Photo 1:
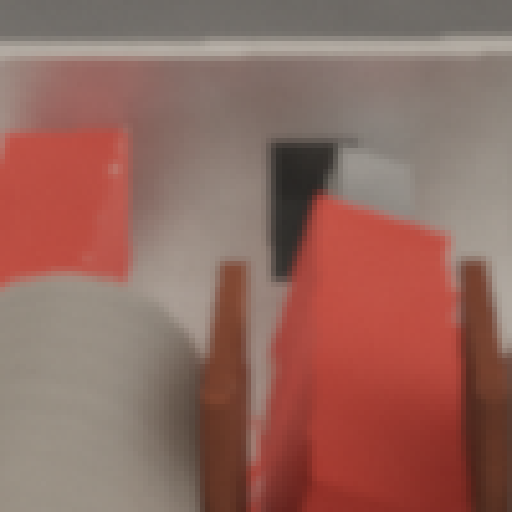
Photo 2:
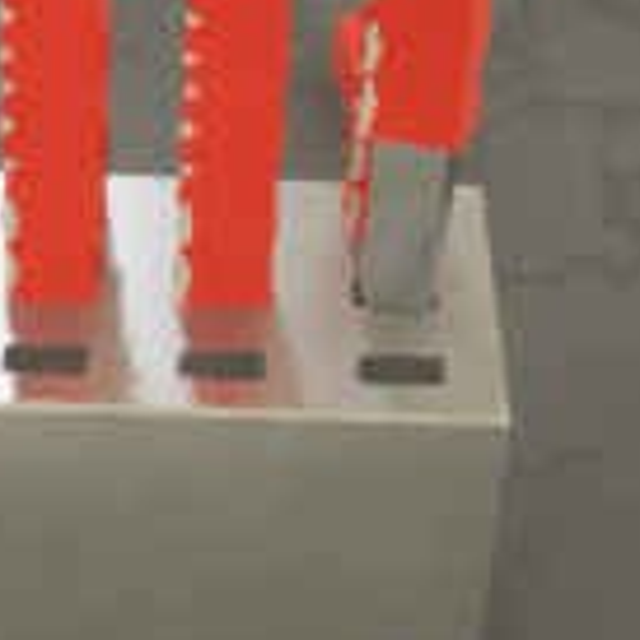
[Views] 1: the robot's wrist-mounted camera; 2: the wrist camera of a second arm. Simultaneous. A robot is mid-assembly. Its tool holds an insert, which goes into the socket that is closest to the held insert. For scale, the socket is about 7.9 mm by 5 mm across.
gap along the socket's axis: 0.2 mm
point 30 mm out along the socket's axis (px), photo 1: (307, 391)
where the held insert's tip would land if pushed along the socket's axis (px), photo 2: (398, 305)
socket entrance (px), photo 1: (314, 211)
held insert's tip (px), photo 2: (399, 304)
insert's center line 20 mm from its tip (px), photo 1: (357, 318)

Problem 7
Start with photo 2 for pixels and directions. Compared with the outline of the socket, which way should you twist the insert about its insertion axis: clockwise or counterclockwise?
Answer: Twist it counterclockwise.

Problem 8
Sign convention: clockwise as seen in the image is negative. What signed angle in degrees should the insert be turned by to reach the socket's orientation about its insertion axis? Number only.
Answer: 17.9
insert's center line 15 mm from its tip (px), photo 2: (414, 154)
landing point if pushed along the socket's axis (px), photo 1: (356, 206)
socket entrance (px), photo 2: (395, 293)
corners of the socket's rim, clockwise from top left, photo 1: (269, 141), (359, 140), (360, 281), (270, 282)

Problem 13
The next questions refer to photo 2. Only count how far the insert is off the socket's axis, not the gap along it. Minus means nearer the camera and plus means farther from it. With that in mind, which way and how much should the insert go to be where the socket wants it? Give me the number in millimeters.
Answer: +2.3 mm

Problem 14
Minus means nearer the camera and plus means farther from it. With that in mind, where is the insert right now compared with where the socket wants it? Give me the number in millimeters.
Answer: -2.3 mm
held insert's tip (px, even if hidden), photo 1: (356, 207)
